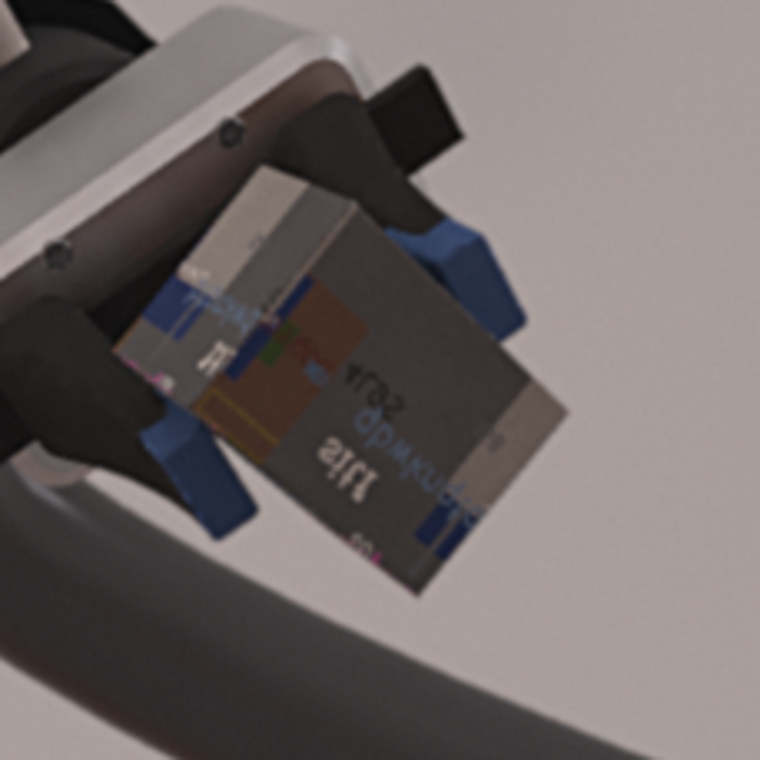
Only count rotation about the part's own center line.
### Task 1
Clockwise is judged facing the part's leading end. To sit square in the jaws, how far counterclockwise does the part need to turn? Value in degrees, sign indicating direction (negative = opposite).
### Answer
-16

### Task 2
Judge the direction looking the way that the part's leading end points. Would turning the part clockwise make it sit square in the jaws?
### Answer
No

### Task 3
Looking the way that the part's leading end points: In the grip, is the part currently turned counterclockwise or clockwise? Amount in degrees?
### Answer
16 degrees clockwise
